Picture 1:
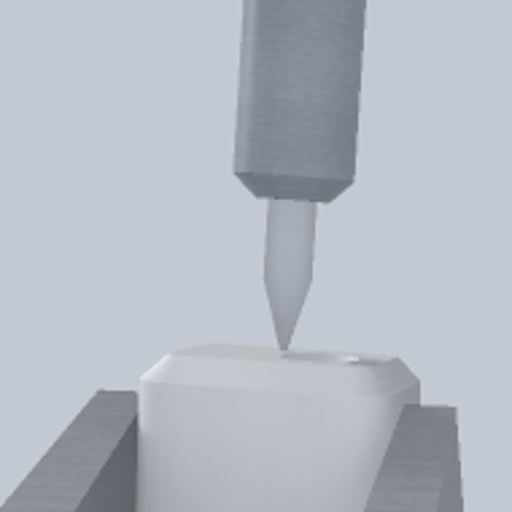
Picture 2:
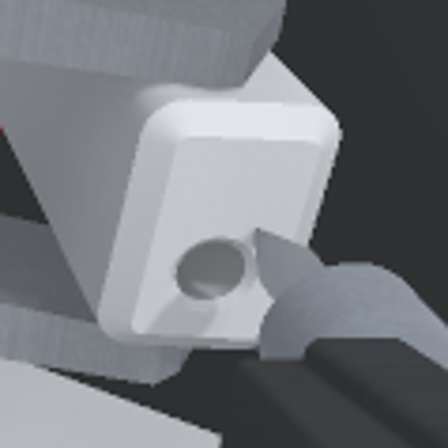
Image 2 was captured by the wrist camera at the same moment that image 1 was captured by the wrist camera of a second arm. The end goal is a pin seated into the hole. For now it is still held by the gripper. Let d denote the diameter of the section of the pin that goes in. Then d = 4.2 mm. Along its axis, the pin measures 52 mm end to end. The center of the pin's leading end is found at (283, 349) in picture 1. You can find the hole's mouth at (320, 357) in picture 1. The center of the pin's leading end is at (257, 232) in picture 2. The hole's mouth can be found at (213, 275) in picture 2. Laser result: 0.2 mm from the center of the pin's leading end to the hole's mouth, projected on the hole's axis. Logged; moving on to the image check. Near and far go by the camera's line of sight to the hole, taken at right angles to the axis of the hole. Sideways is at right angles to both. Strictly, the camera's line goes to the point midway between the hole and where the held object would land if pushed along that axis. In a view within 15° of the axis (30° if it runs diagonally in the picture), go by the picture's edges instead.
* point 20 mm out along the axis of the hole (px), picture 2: (300, 408)
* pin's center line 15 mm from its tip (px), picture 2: (334, 327)
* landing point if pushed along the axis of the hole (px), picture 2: (256, 231)
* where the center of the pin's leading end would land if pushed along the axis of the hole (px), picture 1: (283, 351)
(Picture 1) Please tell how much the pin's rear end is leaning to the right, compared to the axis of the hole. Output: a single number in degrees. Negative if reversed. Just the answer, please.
1
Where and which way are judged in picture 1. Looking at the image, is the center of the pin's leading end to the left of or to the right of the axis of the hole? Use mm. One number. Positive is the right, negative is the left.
-3.2
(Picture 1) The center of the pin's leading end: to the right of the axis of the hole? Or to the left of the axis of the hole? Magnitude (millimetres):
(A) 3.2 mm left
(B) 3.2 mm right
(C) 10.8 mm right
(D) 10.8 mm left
A
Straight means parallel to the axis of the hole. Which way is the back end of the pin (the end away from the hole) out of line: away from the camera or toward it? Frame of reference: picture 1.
Away from the camera
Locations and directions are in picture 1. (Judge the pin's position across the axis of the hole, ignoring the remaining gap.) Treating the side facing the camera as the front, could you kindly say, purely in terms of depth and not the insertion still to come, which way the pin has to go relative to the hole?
Toward the front
